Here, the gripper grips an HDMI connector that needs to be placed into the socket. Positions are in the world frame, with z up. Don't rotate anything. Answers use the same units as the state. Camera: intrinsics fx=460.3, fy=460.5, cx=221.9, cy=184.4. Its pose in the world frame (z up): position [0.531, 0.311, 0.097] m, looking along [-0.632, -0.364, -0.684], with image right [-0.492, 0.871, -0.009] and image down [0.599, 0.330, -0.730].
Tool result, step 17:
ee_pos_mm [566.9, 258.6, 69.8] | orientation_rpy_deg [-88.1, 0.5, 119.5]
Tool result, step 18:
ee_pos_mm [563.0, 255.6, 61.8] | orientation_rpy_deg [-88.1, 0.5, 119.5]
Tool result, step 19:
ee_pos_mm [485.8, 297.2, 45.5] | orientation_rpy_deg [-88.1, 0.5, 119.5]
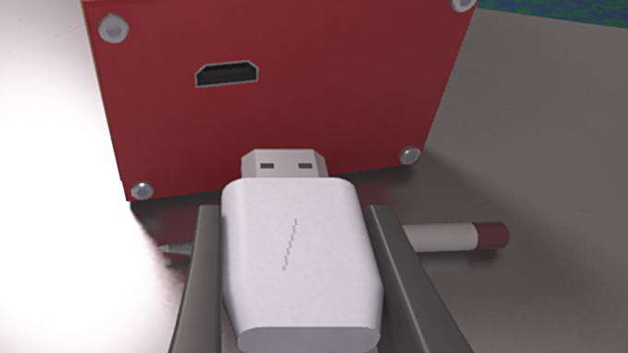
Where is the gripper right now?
[485.8, 297.2, 45.5]

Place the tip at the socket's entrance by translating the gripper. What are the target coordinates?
[456.9, 270.2, 40.1]

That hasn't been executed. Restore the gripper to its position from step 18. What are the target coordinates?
[563.0, 255.6, 61.8]
